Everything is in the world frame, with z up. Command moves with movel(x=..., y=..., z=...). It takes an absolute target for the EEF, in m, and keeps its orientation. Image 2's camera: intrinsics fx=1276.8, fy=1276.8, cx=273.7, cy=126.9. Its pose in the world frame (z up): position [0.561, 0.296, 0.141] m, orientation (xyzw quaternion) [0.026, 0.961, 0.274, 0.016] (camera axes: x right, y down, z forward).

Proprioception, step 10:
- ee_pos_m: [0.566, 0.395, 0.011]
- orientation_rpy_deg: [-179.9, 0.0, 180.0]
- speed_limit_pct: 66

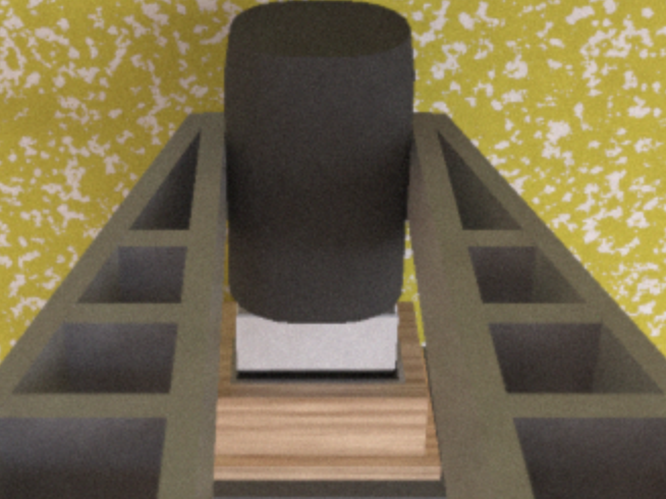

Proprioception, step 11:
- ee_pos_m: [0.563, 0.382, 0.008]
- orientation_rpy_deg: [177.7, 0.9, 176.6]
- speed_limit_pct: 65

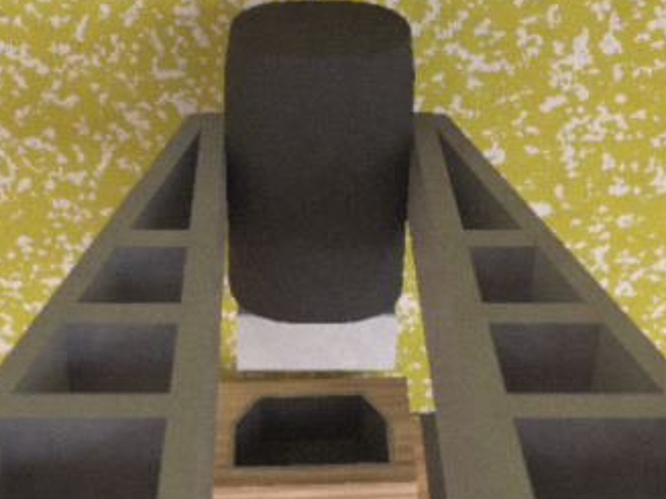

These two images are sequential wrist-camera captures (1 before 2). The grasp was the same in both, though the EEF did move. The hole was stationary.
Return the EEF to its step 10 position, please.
movel(x=0.566, y=0.395, z=0.011)
